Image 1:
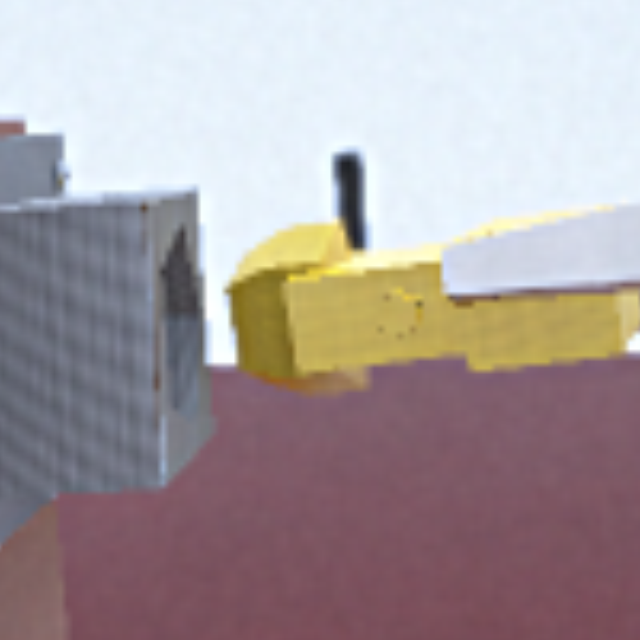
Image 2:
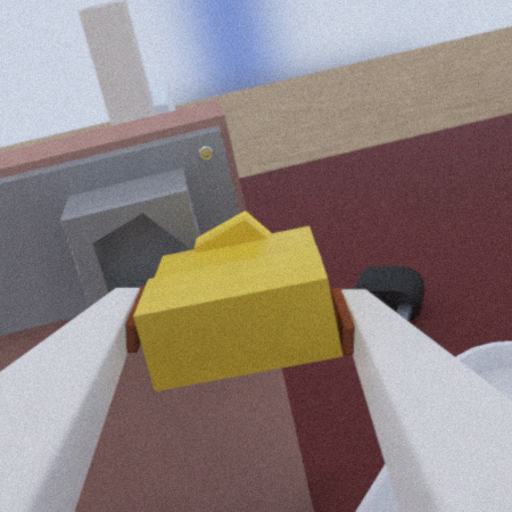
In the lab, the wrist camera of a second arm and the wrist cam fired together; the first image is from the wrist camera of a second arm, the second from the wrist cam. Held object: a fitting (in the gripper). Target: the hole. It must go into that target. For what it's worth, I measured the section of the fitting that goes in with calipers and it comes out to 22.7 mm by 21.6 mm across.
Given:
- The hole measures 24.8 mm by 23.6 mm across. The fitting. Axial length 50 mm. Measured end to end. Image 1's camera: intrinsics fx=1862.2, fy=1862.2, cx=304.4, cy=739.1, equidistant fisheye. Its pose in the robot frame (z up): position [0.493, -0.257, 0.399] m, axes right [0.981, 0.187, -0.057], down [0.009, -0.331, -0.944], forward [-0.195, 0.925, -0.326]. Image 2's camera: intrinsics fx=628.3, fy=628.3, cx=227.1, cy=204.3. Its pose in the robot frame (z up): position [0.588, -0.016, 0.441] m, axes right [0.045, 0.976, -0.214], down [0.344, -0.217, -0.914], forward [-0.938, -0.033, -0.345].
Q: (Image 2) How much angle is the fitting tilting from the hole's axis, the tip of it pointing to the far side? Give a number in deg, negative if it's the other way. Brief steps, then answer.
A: If it were straight, the fitting would be seen about 24° from end-on
It's seen about 19° from end-on
Its rear end leans 24 - 19 = 5° to the near side, so its tip points to the far side
=> 5
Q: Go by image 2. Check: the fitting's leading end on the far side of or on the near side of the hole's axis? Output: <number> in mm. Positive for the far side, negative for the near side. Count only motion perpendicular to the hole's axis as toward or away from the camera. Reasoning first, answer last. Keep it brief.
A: Image 2: tip at (240, 248), hole at (140, 259)
Image 1: tip at (246, 321), hole at (182, 328)
Let g be the gap along the axis, d the offset away from image 2's camera, and s the offset to the right in image 2
s ≈ 26.3 mm
In image 2 it looks -3.4 mm out along the axis: 0.41 g + 0.9 d - 0.18 s = -3.4
In image 1 it looks 8.3 mm out along the axis: 0.98 g + 0.18 s = 8.3
Solving: g = 3.6 mm, d = -0.2 mm
=> -0.2
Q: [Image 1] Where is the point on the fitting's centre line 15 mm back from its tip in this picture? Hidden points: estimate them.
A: (358, 305)
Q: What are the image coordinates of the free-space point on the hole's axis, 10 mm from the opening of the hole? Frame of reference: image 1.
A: (267, 323)
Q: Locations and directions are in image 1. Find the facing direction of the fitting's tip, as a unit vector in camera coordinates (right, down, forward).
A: [-0.96, 0.07, 0.28]
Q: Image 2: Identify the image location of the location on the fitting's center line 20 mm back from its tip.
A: (240, 277)
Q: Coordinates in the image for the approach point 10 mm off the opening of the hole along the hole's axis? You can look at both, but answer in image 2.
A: (139, 276)
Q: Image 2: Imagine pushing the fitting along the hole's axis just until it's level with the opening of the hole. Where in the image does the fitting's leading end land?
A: (238, 243)
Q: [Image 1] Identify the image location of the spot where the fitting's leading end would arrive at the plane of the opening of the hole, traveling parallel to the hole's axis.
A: (219, 322)
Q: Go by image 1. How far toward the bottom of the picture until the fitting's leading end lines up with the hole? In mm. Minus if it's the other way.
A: 0.5
